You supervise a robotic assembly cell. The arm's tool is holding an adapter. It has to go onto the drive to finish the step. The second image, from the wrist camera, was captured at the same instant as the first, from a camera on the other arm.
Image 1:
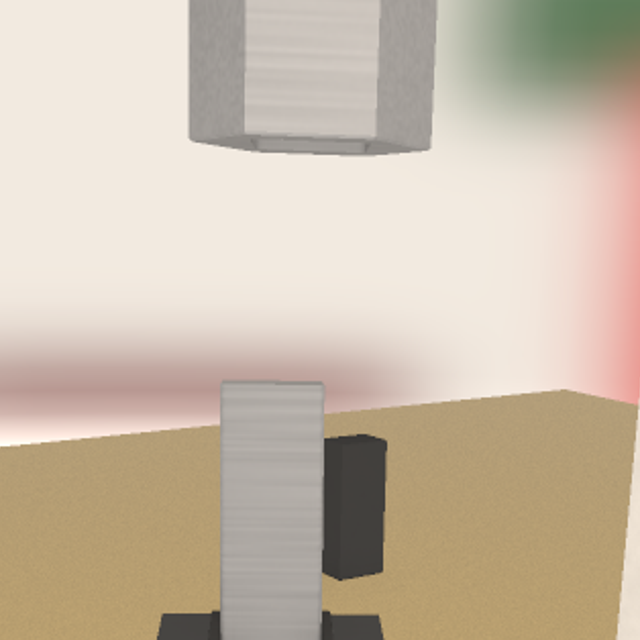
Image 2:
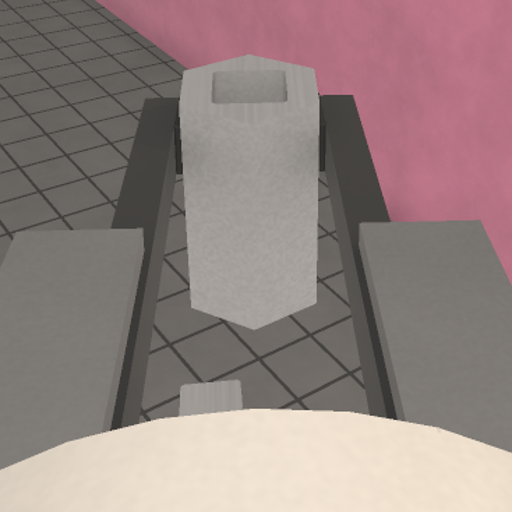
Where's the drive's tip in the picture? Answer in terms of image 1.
(272, 382)
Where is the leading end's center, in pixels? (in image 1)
(310, 146)
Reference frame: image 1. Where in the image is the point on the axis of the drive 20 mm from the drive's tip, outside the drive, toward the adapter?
(273, 216)
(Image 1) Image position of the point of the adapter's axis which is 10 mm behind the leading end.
(312, 51)
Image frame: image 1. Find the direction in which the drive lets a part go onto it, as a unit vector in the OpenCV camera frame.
[-0.02, 0.98, 0.21]
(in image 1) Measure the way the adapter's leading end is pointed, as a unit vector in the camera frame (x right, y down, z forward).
[-0.03, 0.97, 0.25]
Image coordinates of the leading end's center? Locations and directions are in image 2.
(253, 283)
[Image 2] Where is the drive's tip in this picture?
(210, 404)
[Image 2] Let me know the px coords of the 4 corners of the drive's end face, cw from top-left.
(180, 384), (240, 379), (242, 425), (178, 431)
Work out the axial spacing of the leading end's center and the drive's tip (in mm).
27 mm
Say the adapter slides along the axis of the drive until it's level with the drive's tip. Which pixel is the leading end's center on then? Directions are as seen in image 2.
(261, 385)
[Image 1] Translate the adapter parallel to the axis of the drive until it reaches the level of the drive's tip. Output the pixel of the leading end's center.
(307, 386)
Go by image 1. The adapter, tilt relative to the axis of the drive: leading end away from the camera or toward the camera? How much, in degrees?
away, 2.6°
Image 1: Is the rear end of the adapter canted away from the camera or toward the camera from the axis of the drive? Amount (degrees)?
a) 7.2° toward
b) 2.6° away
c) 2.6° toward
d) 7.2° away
c
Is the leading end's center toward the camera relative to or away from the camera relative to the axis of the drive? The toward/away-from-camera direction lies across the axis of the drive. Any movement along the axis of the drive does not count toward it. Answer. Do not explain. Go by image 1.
toward
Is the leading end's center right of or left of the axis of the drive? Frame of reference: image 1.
right
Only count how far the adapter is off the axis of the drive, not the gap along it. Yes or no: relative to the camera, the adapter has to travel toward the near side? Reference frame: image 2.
Yes
